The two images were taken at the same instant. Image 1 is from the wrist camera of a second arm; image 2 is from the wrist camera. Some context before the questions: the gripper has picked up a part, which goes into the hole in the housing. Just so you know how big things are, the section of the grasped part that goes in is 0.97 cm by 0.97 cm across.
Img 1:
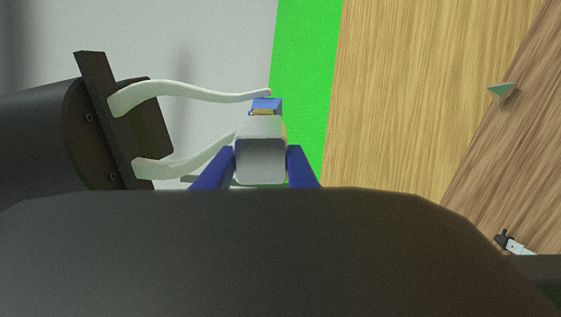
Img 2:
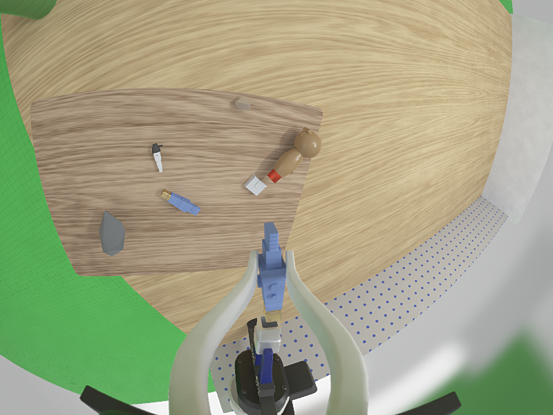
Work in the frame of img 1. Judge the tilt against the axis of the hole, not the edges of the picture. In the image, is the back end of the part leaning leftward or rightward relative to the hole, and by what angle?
Rightward, 3°

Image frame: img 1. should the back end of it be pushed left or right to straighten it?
left

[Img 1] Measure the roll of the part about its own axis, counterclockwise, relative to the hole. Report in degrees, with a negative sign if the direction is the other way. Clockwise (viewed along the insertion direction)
1

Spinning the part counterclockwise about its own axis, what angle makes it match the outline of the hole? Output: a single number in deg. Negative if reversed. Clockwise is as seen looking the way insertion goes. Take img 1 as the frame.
-1

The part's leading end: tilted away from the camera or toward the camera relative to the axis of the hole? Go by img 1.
toward

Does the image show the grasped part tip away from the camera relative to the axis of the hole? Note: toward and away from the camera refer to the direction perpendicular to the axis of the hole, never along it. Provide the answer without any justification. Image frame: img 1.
no

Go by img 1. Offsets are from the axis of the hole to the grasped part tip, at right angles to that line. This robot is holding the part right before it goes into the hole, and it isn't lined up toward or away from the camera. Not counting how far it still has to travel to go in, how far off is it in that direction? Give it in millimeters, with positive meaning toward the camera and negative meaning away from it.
+0.8 mm

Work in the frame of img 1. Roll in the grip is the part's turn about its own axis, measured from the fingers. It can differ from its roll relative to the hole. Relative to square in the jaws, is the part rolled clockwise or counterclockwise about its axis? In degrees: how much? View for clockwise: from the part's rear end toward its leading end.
counterclockwise, 12°
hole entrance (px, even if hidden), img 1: [264, 132]
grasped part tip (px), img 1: [261, 124]
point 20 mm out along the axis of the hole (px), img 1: [266, 118]
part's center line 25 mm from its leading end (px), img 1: [265, 114]
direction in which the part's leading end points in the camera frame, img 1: [-0.02, 0.30, -0.95]
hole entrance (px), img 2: [269, 321]
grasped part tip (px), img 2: [272, 316]
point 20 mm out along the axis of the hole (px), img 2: [271, 301]
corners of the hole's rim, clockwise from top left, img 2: [260, 316], [275, 315], [278, 326], [262, 328]
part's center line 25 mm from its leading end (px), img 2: [271, 288]
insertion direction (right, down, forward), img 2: [-0.10, 0.93, 0.36]
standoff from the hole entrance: 7.4 mm
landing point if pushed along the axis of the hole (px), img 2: [271, 323]
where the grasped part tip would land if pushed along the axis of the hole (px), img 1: [260, 129]
